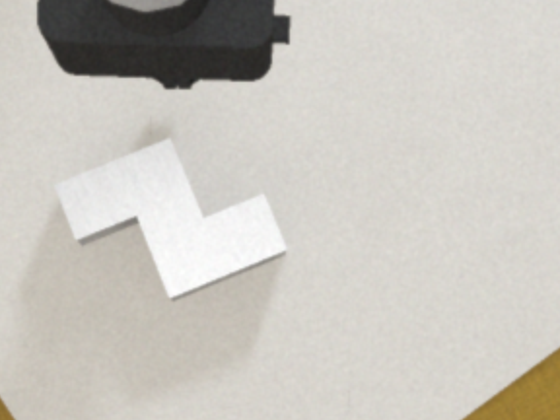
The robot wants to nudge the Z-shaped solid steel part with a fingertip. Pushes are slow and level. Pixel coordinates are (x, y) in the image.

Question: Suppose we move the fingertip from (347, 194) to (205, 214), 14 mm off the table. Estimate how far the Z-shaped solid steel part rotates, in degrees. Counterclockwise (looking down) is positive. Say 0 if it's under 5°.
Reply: 0
